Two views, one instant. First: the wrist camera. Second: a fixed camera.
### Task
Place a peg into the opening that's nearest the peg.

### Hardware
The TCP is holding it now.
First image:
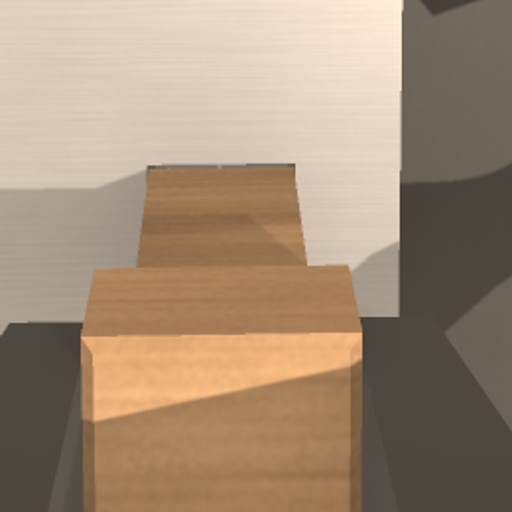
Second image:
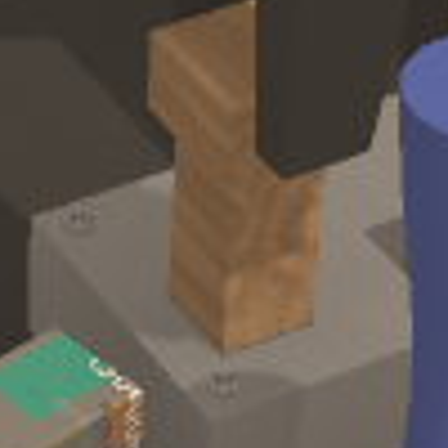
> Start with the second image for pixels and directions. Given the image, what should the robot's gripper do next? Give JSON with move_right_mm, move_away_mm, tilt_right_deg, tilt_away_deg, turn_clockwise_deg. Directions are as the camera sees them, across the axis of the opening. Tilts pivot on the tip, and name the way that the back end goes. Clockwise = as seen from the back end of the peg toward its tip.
{"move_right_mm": 0.1, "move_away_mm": 0.1, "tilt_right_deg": 0, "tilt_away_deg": 0, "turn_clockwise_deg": 0}
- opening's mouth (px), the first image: [221, 235]
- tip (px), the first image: [221, 237]
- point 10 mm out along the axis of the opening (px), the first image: [221, 272]
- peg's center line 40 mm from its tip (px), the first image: [222, 420]
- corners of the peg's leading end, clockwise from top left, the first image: [149, 169], [293, 167], [293, 304], [150, 306]
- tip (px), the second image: [239, 308]
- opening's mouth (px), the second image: [240, 308]
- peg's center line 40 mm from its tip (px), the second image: [254, 92]
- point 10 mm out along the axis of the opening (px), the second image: [244, 256]
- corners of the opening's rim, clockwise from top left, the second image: [166, 294], [257, 262], [315, 322], [223, 356]
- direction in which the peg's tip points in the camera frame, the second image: [-0.05, 0.81, 0.58]
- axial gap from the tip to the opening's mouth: 0.2 mm
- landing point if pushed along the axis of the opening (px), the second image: [239, 308]
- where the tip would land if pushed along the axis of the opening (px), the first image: [221, 236]
